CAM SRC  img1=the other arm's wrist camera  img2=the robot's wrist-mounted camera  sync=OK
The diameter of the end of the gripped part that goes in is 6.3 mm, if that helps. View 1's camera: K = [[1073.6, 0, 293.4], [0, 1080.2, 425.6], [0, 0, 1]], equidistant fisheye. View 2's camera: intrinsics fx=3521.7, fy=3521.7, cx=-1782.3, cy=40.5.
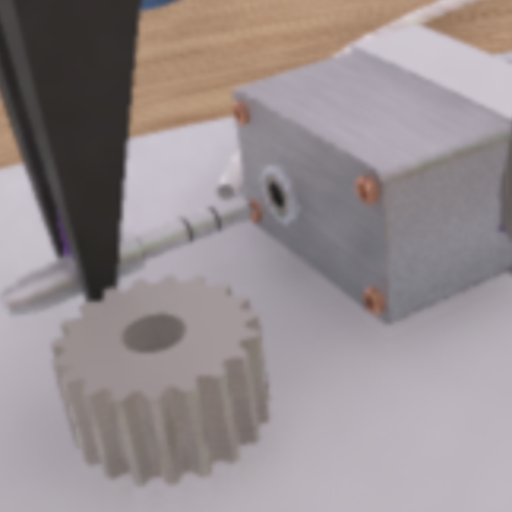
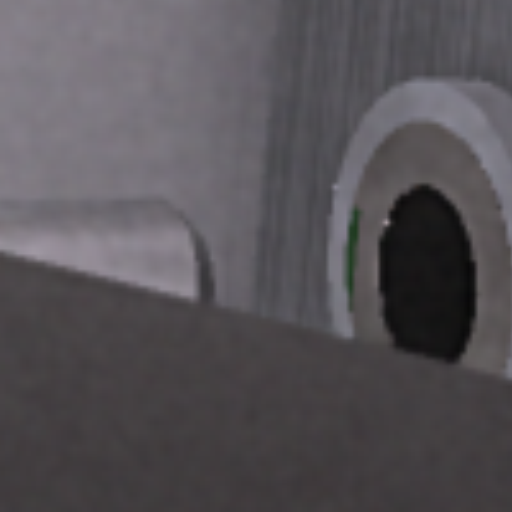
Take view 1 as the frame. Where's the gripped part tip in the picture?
(247,206)
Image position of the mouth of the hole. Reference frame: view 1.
(276,195)
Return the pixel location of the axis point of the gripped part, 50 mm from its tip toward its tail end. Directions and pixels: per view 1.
(57,282)
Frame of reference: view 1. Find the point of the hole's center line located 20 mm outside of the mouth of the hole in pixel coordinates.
(205,222)
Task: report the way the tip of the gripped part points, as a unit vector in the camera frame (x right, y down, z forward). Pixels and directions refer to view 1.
[0.85, -0.40, 0.35]
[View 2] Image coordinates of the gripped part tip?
(186,282)
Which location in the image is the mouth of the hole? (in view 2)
(427,281)
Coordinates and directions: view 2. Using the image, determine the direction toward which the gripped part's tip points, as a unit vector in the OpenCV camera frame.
[0.99, -0.01, -0.11]
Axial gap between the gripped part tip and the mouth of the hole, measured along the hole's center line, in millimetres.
8 mm
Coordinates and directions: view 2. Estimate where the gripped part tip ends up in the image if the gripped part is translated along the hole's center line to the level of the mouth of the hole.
(427,281)
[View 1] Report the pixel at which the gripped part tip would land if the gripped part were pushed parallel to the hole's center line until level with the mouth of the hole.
(276,195)
